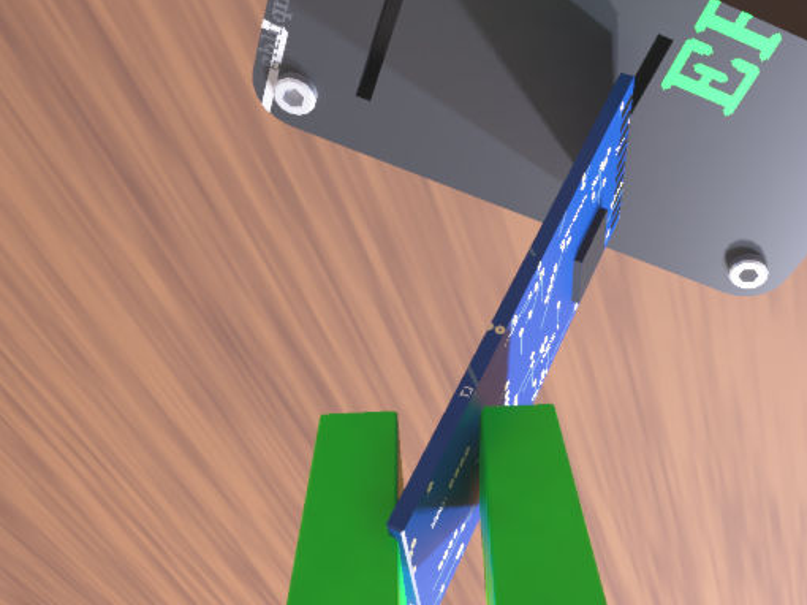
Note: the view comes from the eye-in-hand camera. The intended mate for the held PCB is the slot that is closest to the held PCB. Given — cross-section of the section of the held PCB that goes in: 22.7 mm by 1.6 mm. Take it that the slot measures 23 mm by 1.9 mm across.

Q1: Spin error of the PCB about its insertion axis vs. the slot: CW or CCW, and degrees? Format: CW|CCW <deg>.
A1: CCW 20

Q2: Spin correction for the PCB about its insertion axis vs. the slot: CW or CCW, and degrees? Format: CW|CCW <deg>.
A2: CW 20

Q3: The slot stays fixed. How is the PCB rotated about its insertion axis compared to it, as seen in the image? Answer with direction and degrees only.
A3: counterclockwise 20 degrees

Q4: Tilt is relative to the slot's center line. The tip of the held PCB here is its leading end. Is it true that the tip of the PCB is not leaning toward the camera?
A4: No

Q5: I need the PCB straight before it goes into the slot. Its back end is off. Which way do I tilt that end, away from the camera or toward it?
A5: Toward the camera.

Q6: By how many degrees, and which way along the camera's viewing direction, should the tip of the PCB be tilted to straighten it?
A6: 6° away from the camera

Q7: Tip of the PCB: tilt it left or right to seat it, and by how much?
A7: Left by 14°

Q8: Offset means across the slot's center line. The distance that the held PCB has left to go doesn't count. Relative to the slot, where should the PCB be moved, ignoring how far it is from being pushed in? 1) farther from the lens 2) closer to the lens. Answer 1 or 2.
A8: 2

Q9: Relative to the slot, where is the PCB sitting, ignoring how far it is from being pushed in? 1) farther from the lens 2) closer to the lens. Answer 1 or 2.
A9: 1

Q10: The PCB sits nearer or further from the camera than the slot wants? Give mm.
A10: Further, 3.6 mm.
